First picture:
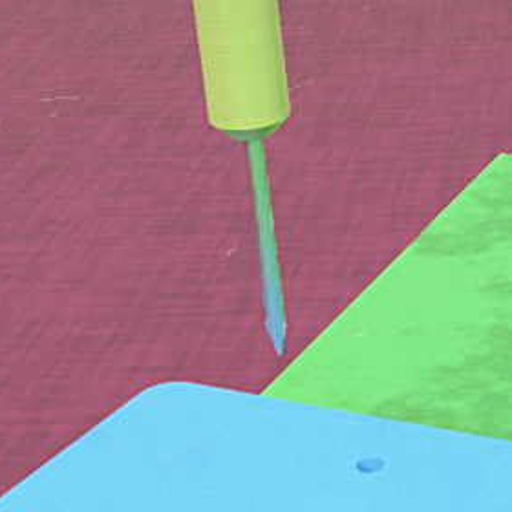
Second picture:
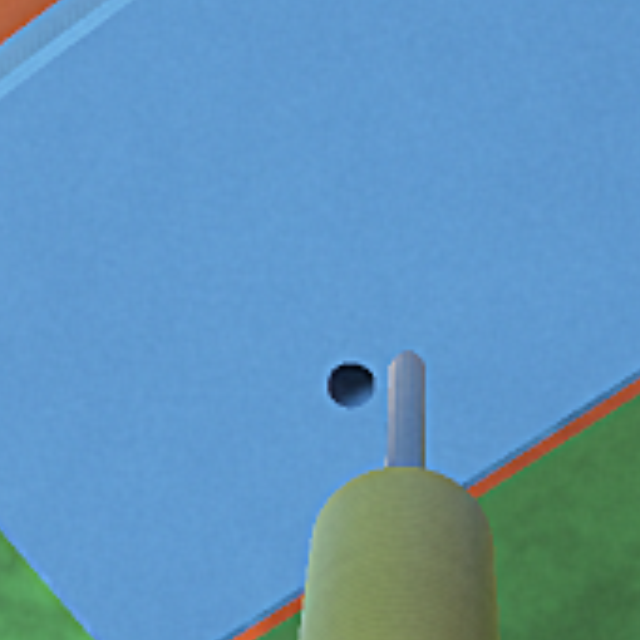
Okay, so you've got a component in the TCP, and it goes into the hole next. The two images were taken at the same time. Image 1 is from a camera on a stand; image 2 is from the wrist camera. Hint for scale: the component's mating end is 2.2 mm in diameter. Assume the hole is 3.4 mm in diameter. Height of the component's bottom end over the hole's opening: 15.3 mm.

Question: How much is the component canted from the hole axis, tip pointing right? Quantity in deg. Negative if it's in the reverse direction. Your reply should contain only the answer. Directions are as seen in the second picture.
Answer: 1
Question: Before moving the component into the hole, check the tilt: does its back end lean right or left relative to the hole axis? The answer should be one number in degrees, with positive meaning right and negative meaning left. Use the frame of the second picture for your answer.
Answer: -1
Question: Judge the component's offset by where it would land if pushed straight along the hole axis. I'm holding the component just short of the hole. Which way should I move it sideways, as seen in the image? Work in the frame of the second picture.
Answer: Left.
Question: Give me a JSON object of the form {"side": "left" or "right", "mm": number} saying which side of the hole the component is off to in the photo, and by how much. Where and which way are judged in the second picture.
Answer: {"side": "right", "mm": 3.7}
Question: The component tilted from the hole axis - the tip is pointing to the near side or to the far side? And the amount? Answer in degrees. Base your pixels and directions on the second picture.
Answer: Far side, 1 deg
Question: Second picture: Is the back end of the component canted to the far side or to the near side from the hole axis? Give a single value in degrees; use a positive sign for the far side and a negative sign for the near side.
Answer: -1
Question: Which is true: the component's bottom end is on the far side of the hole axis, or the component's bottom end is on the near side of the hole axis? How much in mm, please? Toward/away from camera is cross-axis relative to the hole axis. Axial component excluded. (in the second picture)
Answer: Near side, 8.3 mm
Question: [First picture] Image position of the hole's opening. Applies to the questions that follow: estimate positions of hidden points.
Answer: (369, 465)
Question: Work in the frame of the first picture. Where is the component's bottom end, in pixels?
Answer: (279, 353)
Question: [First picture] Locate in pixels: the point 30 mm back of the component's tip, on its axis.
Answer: (248, 108)
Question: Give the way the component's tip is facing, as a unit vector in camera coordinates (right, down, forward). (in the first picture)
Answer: [0.09, 0.94, 0.33]
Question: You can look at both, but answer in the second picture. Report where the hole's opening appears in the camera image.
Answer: (351, 385)
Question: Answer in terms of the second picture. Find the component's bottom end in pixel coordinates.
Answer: (408, 351)
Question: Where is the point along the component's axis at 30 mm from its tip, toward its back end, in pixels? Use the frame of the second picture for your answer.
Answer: (402, 557)
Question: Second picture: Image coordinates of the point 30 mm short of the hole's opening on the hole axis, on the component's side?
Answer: (343, 579)
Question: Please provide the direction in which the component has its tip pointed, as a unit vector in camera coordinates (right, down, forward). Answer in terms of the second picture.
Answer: [0.03, -0.39, 0.92]
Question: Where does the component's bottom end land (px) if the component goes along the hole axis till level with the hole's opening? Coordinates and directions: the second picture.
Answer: (406, 273)
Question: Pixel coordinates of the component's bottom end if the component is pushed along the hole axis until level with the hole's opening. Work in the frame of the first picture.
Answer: (292, 472)
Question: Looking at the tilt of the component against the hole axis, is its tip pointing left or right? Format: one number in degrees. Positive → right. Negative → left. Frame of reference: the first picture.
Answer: 1
